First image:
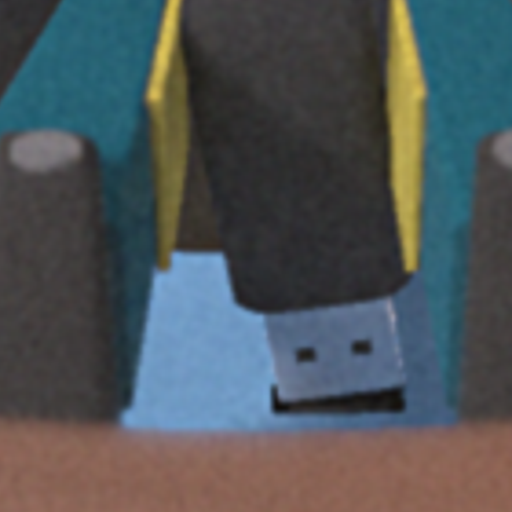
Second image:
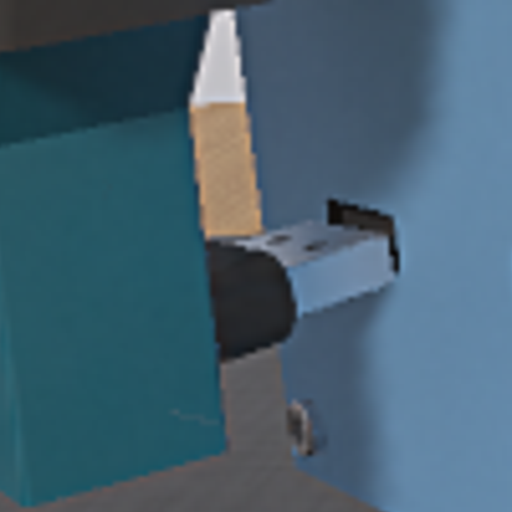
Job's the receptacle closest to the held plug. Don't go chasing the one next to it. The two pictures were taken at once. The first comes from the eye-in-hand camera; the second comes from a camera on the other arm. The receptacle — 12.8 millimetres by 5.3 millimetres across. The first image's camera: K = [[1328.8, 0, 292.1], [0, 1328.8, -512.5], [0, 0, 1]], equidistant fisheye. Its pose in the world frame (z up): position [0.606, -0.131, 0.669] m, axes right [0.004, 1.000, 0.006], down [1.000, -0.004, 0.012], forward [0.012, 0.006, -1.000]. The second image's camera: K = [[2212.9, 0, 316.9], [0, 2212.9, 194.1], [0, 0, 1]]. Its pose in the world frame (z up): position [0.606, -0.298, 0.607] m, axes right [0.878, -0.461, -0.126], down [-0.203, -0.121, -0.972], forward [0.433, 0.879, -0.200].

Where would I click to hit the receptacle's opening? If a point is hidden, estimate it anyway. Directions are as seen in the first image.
(338, 398)

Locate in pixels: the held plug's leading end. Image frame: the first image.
(341, 382)

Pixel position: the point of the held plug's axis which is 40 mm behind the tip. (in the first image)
(275, 25)

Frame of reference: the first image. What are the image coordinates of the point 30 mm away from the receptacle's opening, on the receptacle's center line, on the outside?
(341, 143)

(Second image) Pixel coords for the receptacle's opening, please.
(362, 234)

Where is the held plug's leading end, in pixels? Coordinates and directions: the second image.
(351, 250)

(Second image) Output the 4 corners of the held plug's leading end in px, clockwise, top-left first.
(308, 219), (389, 233), (396, 282), (315, 267)

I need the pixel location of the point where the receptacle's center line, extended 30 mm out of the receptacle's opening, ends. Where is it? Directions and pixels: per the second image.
(48, 310)

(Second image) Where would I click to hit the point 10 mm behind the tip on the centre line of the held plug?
(260, 281)

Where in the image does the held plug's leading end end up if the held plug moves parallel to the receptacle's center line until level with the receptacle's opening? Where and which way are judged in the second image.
(362, 248)

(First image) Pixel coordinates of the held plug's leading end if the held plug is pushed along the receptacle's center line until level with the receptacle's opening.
(341, 390)

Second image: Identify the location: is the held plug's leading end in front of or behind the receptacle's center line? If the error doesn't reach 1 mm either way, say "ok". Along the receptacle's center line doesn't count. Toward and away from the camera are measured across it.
ok

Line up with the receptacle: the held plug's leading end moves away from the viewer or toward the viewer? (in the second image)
Toward

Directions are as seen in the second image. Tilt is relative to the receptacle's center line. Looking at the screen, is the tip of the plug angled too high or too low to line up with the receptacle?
Too high

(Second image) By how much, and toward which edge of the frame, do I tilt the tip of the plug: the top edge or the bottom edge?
4° toward the bottom edge

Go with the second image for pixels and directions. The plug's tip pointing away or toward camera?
away

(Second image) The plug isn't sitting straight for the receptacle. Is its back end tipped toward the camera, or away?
Toward

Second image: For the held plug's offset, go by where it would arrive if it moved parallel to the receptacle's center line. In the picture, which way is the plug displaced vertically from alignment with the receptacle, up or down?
Down

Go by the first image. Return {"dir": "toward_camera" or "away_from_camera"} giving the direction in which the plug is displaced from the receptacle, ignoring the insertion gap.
{"dir": "away_from_camera"}

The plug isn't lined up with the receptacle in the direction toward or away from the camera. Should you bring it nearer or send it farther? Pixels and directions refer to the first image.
Nearer
